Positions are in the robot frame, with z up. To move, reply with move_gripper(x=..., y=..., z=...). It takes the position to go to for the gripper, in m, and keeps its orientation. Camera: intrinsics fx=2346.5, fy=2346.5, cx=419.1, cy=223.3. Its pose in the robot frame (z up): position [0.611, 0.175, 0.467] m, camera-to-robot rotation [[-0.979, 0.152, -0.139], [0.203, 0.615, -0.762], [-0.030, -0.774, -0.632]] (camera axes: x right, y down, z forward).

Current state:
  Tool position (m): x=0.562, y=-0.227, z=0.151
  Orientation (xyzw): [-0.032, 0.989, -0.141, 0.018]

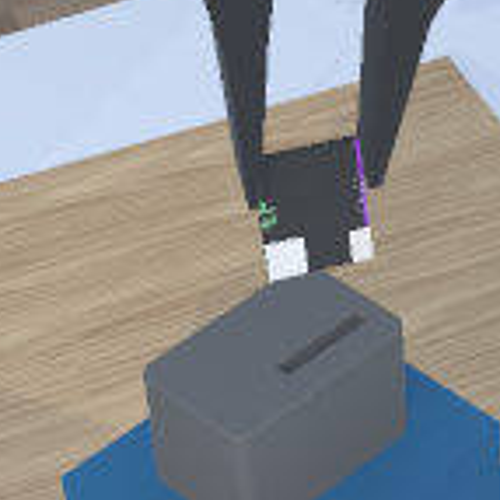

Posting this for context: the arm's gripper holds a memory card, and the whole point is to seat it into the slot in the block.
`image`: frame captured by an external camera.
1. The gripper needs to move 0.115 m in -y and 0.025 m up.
move_gripper(x=0.562, y=-0.342, z=0.176)
